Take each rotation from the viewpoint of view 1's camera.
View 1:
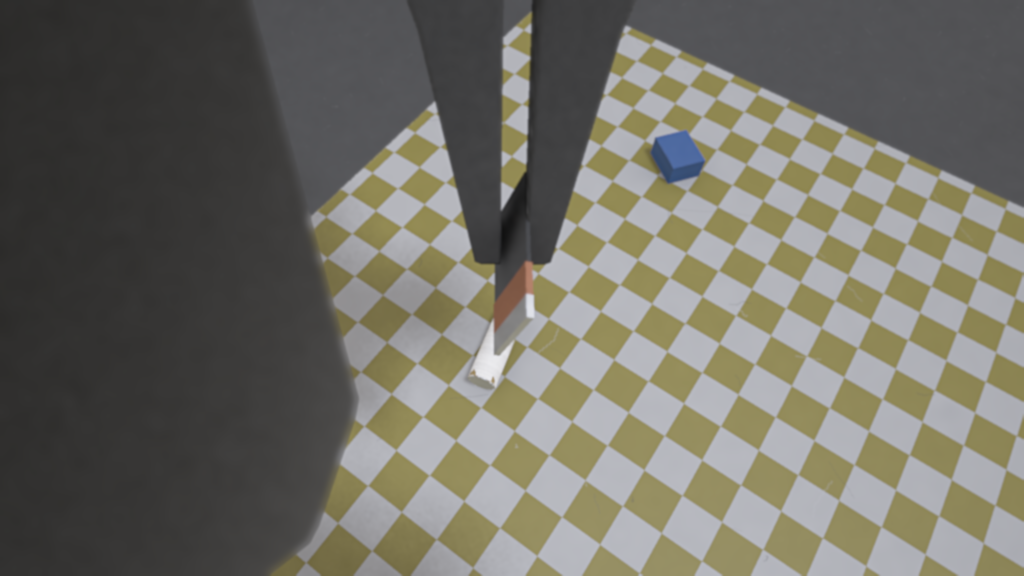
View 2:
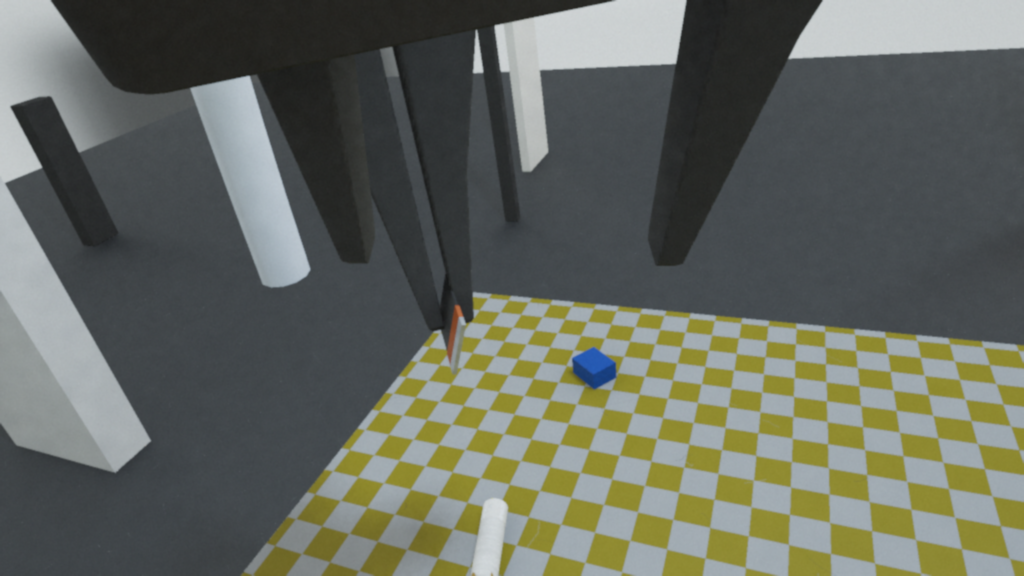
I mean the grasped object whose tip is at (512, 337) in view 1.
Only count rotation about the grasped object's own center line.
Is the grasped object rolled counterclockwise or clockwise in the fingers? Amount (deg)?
Clockwise, 18.5 deg
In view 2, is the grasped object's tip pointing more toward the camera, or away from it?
Toward
